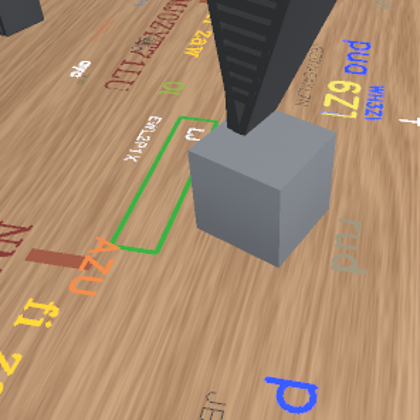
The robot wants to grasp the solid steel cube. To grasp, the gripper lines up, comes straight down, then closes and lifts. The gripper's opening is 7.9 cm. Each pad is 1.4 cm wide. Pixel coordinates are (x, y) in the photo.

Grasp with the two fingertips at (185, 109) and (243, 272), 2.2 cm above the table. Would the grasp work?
No
